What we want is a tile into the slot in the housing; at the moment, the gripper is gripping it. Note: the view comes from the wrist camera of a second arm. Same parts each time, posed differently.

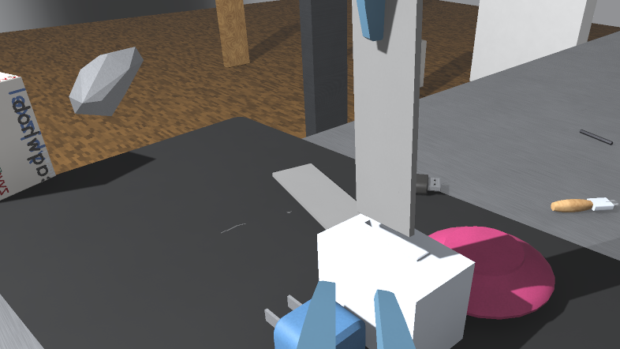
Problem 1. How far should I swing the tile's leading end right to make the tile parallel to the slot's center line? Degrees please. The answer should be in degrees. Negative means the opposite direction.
-1.9
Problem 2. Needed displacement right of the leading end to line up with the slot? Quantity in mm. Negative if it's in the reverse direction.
4
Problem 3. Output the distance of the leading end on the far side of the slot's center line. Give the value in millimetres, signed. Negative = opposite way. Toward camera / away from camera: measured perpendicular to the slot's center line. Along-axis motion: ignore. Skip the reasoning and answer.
-6
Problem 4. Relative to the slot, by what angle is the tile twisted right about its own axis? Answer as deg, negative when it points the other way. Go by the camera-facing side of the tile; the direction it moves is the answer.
-0.6
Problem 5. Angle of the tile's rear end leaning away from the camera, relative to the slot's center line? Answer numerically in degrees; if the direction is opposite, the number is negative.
5.0
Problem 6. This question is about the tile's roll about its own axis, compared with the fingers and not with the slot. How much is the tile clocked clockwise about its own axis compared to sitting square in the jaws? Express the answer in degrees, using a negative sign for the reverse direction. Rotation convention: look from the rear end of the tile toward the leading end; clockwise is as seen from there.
-7.8
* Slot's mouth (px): (392,236)
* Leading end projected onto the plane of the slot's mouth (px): (383,243)

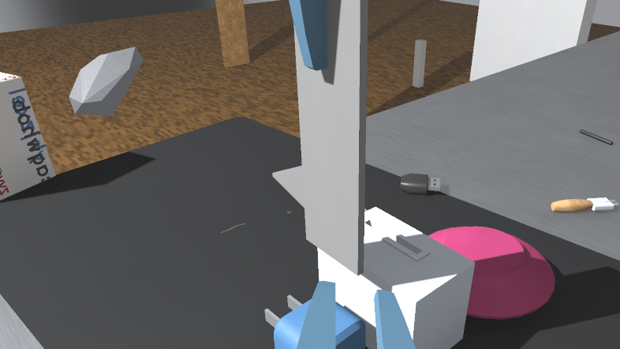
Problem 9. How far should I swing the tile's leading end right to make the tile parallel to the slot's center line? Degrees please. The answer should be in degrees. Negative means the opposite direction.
0.0
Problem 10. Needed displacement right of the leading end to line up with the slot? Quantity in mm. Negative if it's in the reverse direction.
24
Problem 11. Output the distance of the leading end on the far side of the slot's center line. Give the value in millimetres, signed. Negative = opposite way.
-23
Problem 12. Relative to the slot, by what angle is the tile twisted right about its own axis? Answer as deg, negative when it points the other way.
0.0
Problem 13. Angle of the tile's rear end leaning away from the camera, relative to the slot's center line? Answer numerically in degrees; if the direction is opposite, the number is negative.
0.0
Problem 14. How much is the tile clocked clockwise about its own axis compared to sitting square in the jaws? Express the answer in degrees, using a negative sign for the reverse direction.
0.0
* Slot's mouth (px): (392,236)
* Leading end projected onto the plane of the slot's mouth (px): (333,268)

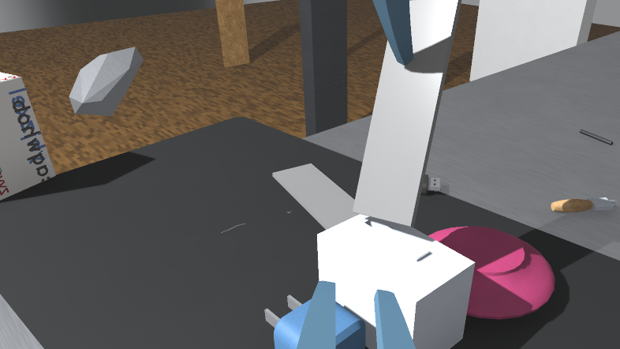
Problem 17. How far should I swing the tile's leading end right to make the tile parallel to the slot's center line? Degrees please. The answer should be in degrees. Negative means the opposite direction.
9.1
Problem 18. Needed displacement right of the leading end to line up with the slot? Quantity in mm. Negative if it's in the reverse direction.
5
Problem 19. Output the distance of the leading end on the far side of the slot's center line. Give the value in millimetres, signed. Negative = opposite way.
5
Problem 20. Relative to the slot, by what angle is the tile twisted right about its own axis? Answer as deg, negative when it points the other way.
7.9
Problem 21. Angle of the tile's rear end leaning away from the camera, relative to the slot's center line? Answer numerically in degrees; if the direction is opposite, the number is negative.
29.0
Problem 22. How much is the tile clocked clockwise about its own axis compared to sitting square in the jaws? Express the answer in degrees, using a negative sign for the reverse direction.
-25.6
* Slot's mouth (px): (392,236)
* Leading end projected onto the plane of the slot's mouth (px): (381,229)

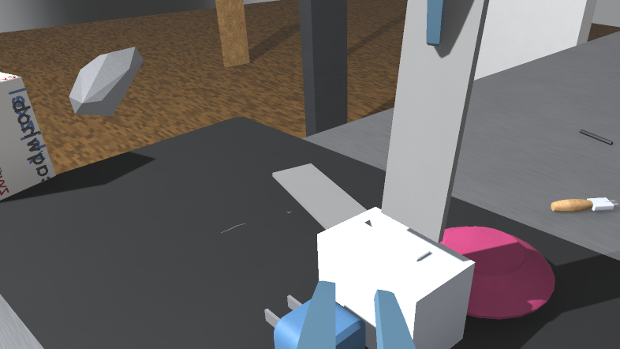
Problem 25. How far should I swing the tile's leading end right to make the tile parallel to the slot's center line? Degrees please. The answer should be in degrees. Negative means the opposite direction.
4.3
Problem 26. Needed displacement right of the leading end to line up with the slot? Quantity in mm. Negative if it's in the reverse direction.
-7
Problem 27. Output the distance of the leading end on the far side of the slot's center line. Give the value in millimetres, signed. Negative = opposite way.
-6
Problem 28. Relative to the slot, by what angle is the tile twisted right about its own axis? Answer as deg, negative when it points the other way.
0.9
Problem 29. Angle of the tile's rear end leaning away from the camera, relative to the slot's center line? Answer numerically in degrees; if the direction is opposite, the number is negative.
5.3
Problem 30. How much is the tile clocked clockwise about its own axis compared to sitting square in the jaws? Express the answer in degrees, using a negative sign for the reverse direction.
29.0
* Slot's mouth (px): (392,236)
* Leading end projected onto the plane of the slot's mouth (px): (408,245)

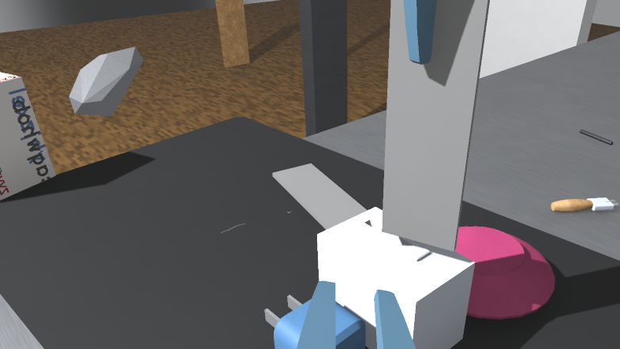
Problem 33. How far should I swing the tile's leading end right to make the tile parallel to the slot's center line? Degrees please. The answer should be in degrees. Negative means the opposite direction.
0.0
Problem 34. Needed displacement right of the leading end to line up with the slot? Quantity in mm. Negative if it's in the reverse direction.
-11
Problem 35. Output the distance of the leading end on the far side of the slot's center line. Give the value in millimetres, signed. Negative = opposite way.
-10
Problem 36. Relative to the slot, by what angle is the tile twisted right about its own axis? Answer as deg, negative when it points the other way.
21.4
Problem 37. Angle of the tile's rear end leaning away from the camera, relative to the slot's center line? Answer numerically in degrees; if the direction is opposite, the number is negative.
0.0
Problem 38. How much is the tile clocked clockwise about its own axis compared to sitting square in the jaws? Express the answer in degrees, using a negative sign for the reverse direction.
-21.4
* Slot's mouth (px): (392,236)
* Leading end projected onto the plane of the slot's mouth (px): (417,250)
